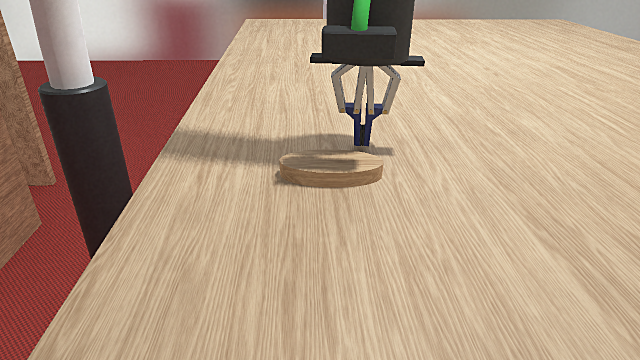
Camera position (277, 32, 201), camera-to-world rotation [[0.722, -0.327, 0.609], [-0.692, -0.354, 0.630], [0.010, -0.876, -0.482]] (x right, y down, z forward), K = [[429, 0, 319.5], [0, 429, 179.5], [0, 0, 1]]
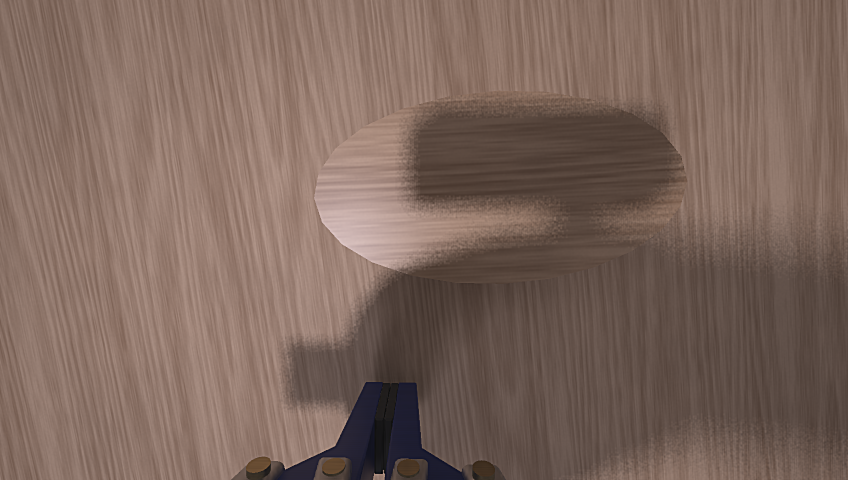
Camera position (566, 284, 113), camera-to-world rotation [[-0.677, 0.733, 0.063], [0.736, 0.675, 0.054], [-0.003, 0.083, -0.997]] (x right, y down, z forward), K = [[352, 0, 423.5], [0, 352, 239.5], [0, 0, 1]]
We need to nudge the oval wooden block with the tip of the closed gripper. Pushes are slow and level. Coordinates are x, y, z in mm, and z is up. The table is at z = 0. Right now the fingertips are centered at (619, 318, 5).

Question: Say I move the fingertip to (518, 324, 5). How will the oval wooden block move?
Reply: It slides, and turns counterclockwise by about 30° (seen from above).

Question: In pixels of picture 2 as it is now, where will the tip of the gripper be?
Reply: (630, 184)
